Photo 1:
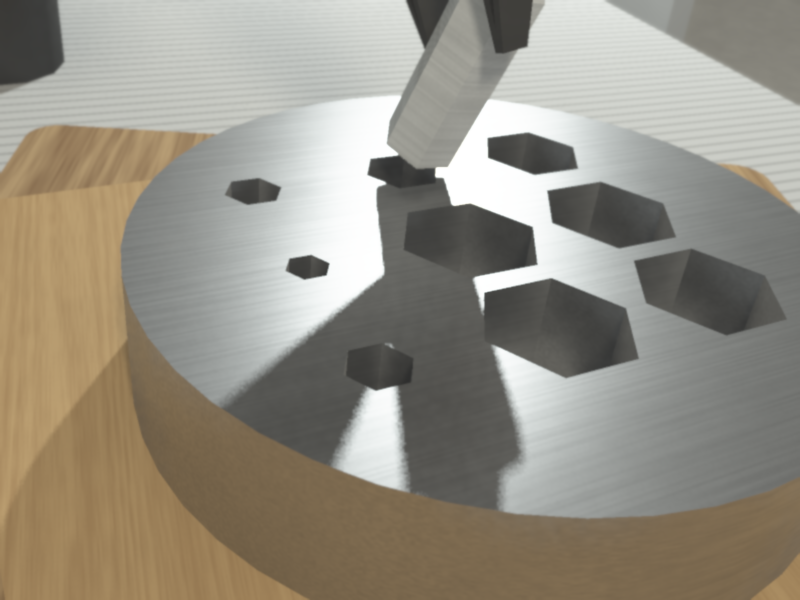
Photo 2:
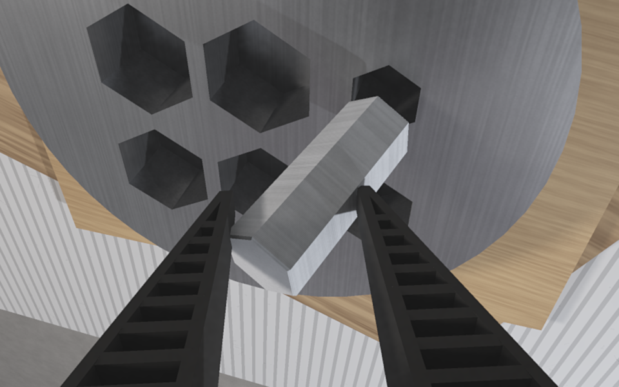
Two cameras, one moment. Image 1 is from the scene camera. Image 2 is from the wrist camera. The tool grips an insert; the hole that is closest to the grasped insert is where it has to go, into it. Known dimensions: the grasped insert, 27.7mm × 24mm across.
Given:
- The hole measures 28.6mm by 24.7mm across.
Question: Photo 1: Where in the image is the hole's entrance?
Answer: (402, 170)
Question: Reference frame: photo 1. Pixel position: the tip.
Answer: (417, 145)
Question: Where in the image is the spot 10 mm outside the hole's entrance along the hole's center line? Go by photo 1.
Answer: (404, 145)
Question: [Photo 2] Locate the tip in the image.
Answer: (378, 125)
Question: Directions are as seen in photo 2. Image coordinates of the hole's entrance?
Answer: (384, 100)
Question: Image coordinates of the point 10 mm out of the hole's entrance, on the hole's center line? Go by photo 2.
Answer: (380, 114)
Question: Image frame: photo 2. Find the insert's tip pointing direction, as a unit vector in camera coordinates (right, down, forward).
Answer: [0.56, -0.65, 0.51]
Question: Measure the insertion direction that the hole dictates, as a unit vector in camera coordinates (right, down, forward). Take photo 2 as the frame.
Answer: [0.26, -0.63, 0.73]
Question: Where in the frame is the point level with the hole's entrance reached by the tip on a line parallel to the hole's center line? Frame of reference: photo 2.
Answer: (382, 112)
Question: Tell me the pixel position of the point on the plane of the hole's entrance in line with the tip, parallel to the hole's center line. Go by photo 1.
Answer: (415, 168)
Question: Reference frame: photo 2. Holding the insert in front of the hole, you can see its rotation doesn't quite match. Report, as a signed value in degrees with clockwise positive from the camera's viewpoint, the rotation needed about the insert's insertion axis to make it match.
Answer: +3 degrees
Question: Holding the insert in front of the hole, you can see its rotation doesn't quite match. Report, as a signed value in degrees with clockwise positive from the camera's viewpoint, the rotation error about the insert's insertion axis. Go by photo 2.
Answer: -3 degrees
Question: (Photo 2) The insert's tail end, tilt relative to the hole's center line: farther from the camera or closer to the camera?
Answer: farther
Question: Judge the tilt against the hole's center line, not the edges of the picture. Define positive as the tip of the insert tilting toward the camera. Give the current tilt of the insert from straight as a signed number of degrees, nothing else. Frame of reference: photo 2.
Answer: 13
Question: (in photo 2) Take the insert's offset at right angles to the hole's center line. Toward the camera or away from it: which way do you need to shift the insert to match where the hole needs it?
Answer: Toward
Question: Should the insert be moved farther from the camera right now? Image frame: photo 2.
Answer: No
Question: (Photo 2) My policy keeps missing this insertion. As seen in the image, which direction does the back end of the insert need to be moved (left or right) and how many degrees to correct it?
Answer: Right, 18 degrees
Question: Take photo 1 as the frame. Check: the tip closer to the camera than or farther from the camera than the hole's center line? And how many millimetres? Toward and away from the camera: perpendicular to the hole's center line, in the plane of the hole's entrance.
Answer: 3 mm farther
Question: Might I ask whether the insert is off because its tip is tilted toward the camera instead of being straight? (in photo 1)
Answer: No
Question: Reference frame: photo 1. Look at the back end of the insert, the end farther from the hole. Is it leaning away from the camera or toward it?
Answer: Toward it
